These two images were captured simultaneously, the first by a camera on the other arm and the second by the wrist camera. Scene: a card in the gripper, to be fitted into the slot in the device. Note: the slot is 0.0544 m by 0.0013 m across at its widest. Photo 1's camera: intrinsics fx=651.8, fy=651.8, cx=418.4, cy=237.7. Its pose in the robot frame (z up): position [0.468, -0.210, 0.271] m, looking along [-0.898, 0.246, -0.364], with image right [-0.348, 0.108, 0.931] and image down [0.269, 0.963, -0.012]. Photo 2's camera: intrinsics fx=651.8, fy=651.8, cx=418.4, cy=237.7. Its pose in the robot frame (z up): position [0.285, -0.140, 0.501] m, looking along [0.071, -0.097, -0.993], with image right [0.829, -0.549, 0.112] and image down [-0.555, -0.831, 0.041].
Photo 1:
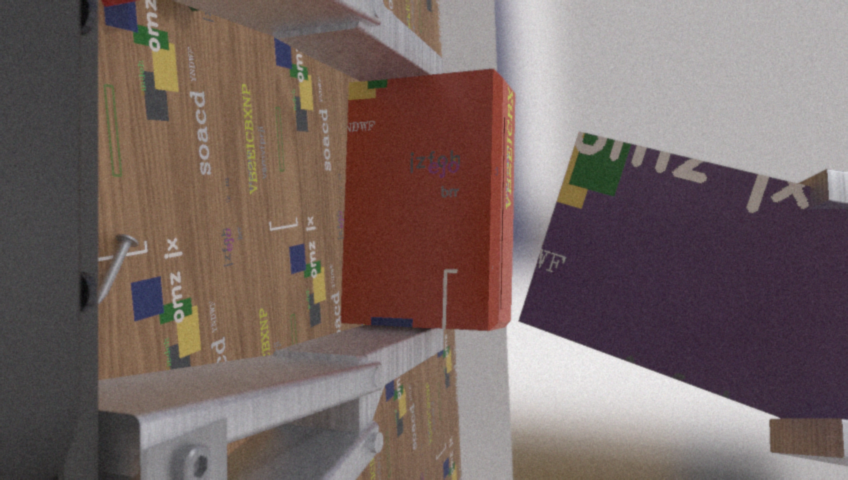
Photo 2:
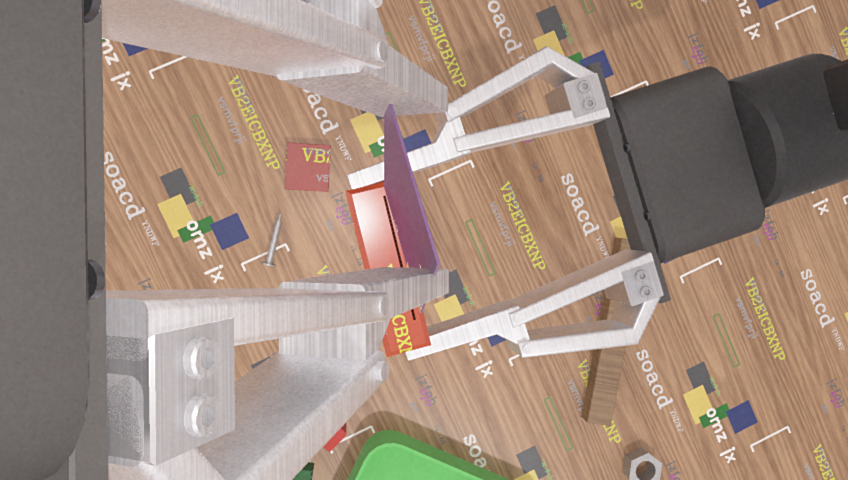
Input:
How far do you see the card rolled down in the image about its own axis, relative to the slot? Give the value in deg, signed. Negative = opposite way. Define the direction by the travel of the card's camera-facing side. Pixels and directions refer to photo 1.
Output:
1
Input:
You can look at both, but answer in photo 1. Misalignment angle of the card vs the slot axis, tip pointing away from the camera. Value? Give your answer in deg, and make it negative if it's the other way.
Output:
3
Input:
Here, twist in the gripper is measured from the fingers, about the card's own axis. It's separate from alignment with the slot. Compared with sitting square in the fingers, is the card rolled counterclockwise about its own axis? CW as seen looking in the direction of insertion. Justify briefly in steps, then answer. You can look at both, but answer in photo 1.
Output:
Across its tip, its midline runs from (519, 316) to (577, 136)
Square in the fingers, that would run from (514, 314) to (580, 144)
So it's rolled about 15° counterclockwise
=> yes
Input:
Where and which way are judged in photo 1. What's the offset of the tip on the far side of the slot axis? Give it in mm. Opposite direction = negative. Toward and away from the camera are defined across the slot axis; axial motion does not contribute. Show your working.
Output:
Tip at (548, 227), slot at (502, 212)
Gap along the axis ≈ 13.0 mm
Pushed straight in, it lands at (501, 227)
Its miss has a component of 1.6 px towards the camera
Scale that way ≈ 0.87 px/mm
Offset = 1.6 / 0.87 = 1.8 mm
=> -1.8
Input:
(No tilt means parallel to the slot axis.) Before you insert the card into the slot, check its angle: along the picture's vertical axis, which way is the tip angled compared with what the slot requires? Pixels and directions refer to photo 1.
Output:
Up
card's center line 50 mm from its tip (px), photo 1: (744, 286)
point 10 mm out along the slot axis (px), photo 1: (538, 211)
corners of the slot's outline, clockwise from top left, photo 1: (503, 120), (504, 121), (501, 305), (500, 305)
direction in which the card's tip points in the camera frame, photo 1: [-0.88, -0.29, 0.38]
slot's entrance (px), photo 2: (399, 258)
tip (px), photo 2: (402, 248)
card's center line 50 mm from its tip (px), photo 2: (406, 211)
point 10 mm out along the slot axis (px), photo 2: (401, 259)
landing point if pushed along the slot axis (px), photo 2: (400, 247)
